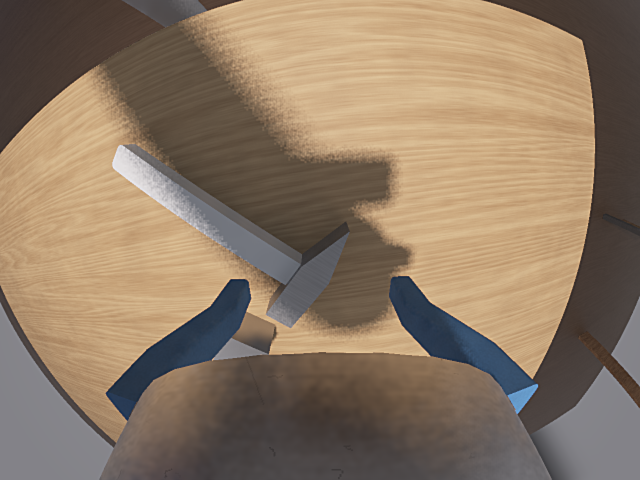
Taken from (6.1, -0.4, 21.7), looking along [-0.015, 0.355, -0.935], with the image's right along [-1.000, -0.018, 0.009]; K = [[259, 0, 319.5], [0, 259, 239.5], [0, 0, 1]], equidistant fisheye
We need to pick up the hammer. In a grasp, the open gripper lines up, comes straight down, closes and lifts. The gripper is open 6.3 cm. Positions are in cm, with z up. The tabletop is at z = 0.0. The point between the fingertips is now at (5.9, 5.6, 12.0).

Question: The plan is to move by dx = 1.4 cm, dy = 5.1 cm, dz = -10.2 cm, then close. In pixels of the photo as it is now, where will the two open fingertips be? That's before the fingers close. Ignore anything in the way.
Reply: (266, 277) and (337, 276)

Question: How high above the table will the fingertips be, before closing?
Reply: 1.8 cm

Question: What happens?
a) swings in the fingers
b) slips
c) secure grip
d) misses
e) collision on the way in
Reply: c
